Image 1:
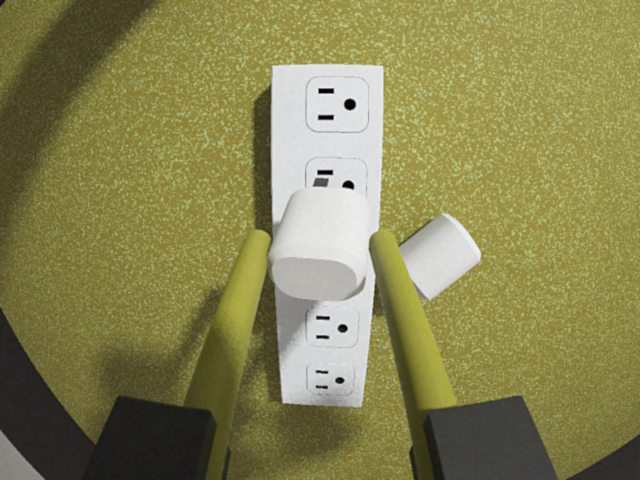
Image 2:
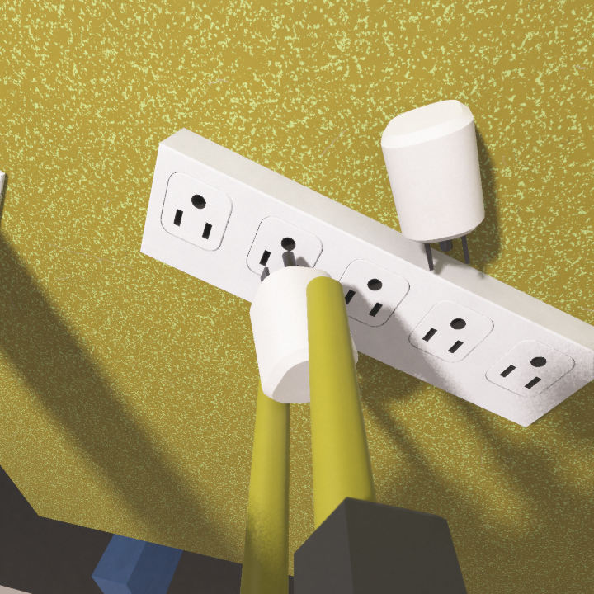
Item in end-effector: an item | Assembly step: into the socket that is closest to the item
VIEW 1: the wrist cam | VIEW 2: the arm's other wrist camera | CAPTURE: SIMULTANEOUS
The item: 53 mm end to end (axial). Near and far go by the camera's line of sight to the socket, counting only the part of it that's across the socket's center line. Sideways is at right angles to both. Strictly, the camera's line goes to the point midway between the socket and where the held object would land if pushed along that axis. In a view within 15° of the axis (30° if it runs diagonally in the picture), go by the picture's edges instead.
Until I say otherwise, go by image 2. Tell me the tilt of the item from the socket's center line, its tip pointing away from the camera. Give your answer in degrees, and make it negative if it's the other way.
-6
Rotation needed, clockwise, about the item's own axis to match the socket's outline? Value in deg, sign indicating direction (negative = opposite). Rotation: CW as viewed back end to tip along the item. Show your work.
Across its tip, its midline runs from (266, 262) to (299, 266)
Matched to the socket, that would run from (266, 262) to (298, 266)
So it's rolled about 1° counterclockwise
Answer: 1
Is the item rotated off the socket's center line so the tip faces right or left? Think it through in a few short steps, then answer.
Tip at (282, 264)
30 mm back along its center line: (297, 325)
If it were straight, that would be at (262, 310)
The difference has a component of 39.1 px right
At about 2.85 px/mm, that's 39.1 / 2.85 = 13.7 mm
Its back end leans asin(13.7 / 30) = 27° that way, so its tip points left
Answer: Left
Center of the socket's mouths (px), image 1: (335, 186)
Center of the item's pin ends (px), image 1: (334, 190)
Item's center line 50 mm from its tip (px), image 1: (315, 274)
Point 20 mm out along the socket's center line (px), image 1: (334, 192)
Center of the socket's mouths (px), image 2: (283, 255)
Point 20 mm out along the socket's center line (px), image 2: (270, 282)
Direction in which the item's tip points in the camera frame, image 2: [-0.20, -0.78, 0.60]
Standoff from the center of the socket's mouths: 5.3 mm
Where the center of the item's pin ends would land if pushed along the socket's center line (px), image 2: (285, 258)
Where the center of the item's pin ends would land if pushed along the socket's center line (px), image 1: (334, 189)
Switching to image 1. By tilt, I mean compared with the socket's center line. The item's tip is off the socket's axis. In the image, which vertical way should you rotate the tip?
Down
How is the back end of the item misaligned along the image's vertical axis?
Tilted down
